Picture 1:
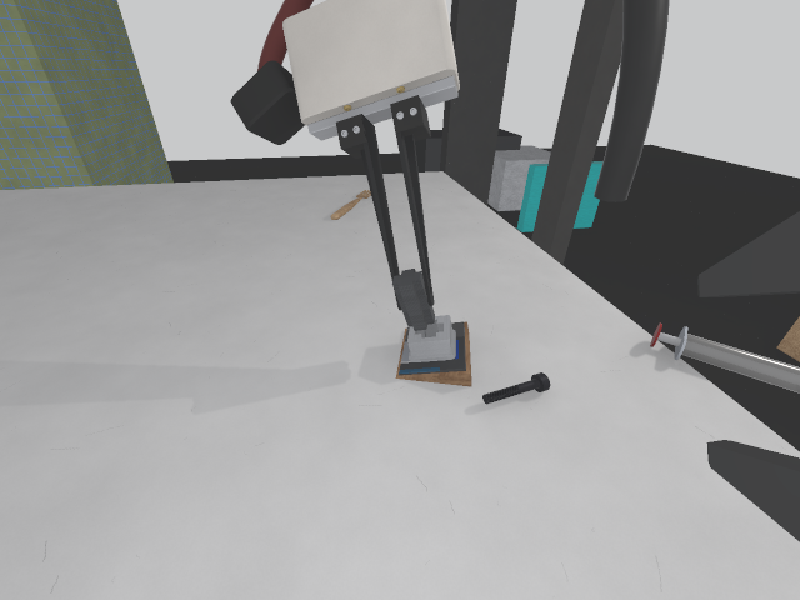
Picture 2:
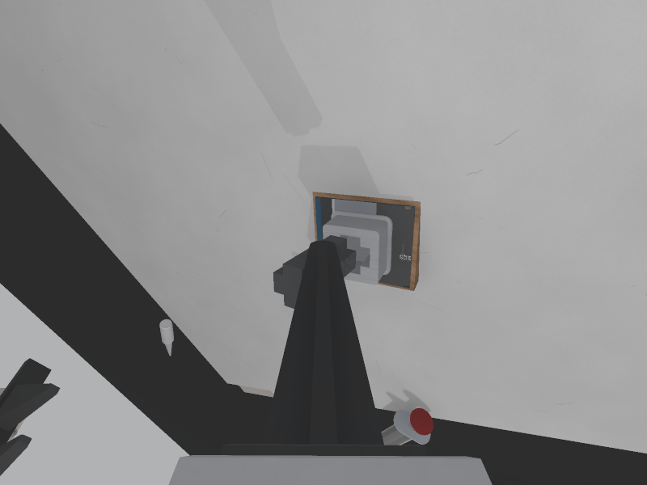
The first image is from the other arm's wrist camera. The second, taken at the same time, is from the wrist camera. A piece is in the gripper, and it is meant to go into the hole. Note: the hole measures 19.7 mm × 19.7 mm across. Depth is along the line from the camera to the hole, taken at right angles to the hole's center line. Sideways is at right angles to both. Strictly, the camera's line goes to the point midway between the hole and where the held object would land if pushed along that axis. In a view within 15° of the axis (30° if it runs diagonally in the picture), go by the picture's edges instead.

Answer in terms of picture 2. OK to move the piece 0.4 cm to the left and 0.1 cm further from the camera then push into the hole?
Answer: No. That move goes the wrong way. Tilt the piece's back end 6 degrees to the right, pivoting on its tip. Shift the piece 0.4 cm to the right and 0.1 cm further from the camera. Then push it straight in.
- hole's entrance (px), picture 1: [429, 328]
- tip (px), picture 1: [421, 321]
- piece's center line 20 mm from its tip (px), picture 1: [413, 298]
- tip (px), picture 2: [338, 255]
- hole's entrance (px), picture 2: [350, 254]
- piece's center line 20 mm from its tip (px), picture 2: [315, 271]
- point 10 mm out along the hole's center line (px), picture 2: [342, 264]
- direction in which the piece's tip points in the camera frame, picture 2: [0.51, -0.32, 0.80]
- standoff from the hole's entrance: 0.8 cm
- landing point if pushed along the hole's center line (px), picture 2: [345, 247]
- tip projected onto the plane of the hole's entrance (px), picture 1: [424, 331]

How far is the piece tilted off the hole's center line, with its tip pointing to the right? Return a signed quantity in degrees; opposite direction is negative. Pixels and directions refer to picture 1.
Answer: 5

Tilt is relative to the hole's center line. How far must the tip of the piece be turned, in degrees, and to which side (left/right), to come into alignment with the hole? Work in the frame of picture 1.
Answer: 5 degrees, left

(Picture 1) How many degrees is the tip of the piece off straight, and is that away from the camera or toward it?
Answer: 4°, away from the camera

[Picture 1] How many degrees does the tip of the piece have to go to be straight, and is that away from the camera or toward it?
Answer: 4°, toward the camera
